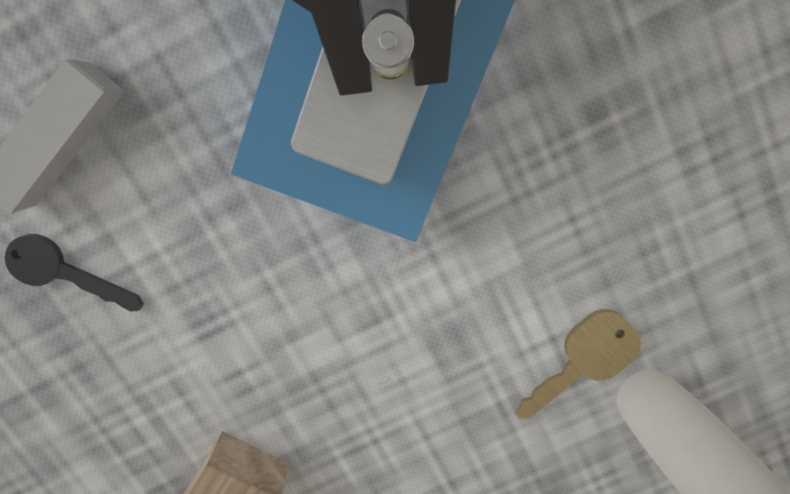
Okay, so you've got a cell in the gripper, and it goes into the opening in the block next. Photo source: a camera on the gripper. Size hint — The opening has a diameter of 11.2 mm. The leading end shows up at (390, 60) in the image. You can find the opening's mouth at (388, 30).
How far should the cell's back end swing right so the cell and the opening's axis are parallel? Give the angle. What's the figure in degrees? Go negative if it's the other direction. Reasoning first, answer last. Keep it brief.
Leading end at (390, 60)
30 mm back along its center line: (388, 48)
If it were straight, that would be at (394, 51)
The difference has a component of 5.2 px left
At about 4.4 px/mm, that's 5.2 / 4.4 = 1.2 mm
Its back end leans asin(1.2 / 30) = 2° that way, so its leading end points right
Answer: 2
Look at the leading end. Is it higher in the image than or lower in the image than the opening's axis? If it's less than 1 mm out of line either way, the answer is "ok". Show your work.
Leading end at (390, 60), opening at (388, 30)
Gap along the axis ≈ 0.4 mm
Pushed straight in, it lands at (390, 60)
Its miss has a component of 29.6 px down in the image
Scale that way ≈ 3.81 px/mm
Offset = 29.6 / 3.81 = 7.8 mm
Answer: Lower
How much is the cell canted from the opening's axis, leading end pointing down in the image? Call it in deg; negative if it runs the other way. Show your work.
Leading end at (390, 60)
30 mm back along its center line: (388, 48)
If it were straight, that would be at (394, 51)
The difference has a component of 2.6 px up in the image
At about 4.67 px/mm, that's 2.6 / 4.67 = 0.6 mm
Its back end leans asin(0.6 / 30) = 1° that way, so its leading end points down in the image
Answer: 1
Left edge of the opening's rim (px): (368, 30)
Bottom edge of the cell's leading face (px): (390, 78)
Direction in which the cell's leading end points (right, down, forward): [0.00, -0.24, 0.97]
